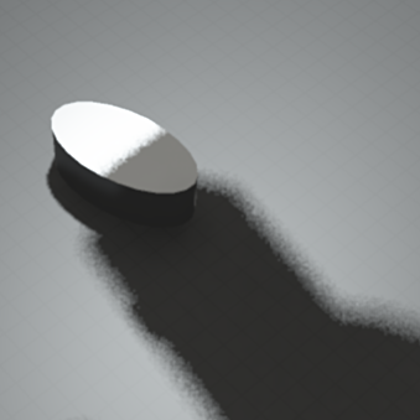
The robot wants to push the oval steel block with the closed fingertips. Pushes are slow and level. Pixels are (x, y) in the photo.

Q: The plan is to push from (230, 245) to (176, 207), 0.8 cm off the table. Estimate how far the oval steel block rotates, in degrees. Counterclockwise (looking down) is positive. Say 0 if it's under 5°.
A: 0
